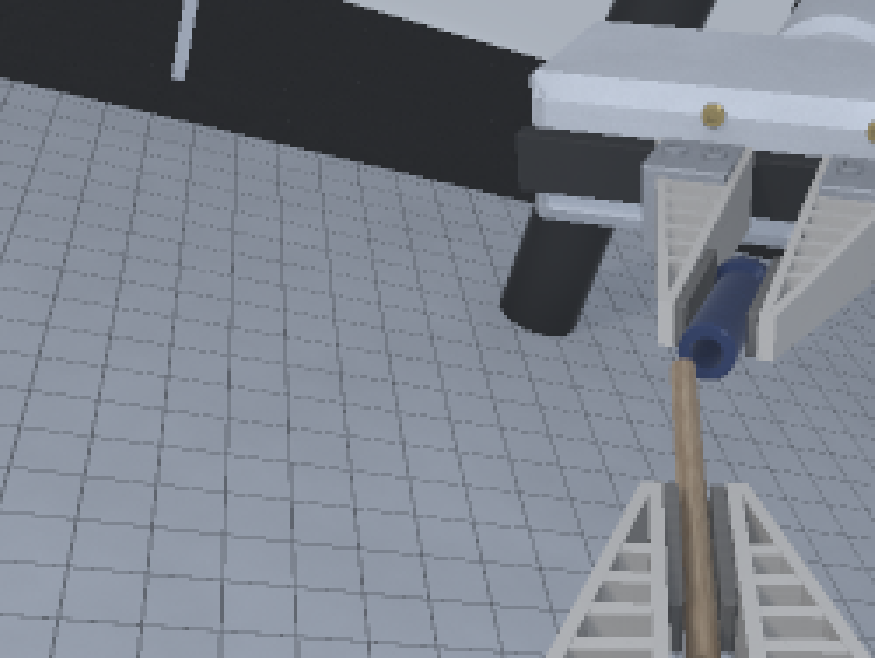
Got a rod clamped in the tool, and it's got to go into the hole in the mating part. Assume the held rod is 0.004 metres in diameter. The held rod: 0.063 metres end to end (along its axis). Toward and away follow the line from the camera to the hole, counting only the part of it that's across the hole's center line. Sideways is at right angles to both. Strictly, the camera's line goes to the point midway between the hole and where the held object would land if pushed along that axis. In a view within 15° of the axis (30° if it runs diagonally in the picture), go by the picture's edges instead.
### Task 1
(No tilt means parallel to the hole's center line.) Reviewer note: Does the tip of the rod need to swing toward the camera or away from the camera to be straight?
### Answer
The tip needs to swing 2° away from the camera.
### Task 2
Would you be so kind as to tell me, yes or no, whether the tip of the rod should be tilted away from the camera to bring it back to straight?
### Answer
Yes
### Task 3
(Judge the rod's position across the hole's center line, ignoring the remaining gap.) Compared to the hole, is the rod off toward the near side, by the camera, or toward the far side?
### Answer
Toward the far side, 2.3 mm.
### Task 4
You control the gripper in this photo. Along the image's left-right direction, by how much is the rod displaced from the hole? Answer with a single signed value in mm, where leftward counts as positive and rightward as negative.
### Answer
+1.9 mm
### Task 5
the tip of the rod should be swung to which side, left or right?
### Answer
right
